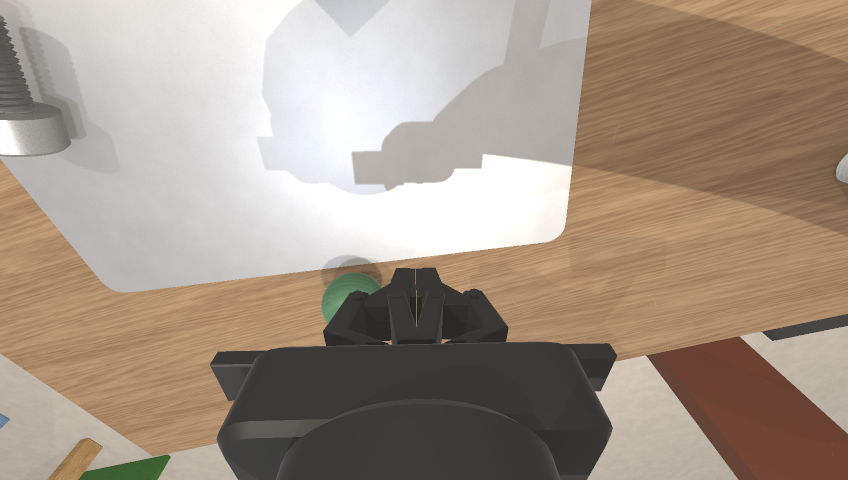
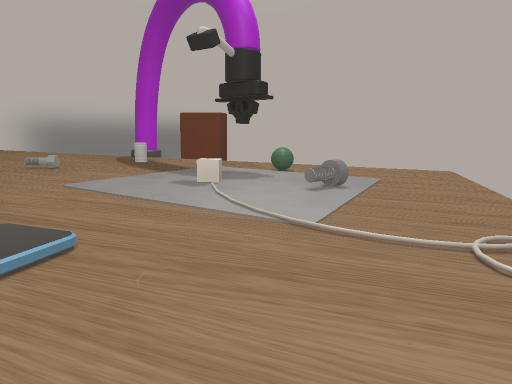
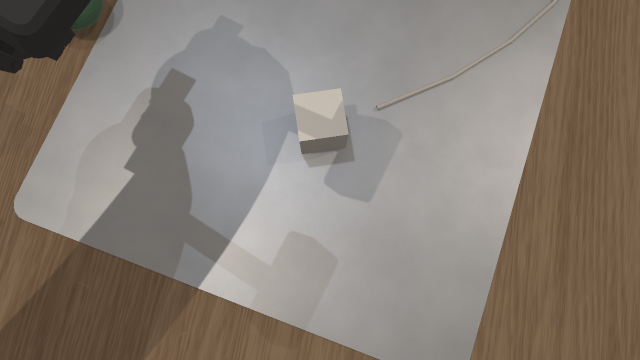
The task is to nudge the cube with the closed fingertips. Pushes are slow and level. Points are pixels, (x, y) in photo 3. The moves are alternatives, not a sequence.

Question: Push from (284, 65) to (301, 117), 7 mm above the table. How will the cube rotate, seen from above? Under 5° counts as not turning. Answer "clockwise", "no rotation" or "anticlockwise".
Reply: anticlockwise

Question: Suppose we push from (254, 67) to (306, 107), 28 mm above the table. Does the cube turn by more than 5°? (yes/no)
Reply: no
